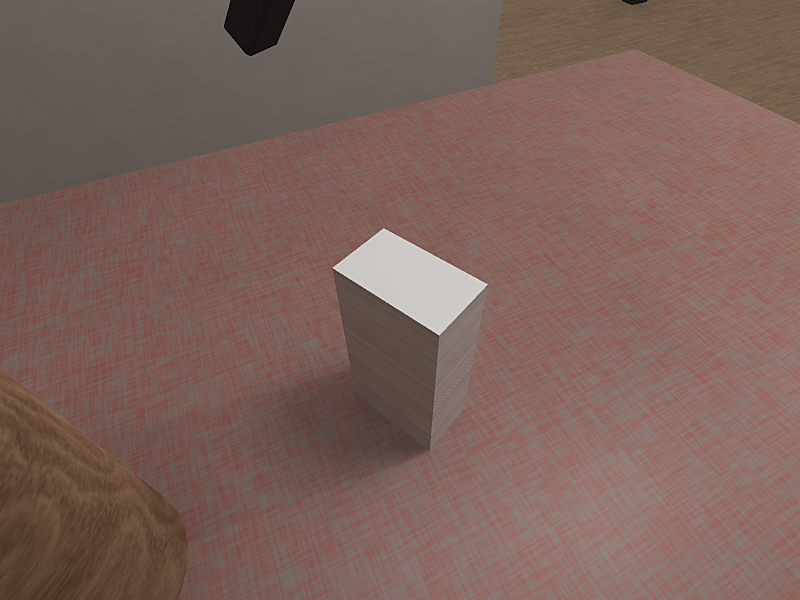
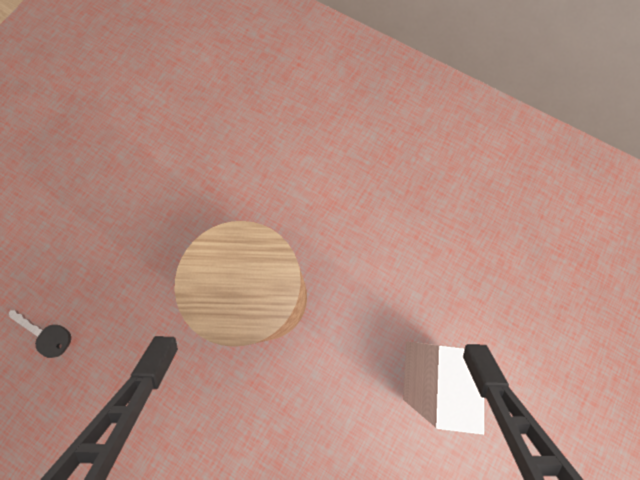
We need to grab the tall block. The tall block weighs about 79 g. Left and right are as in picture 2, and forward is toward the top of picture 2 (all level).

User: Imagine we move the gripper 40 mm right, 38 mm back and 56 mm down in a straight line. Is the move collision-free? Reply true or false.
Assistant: true
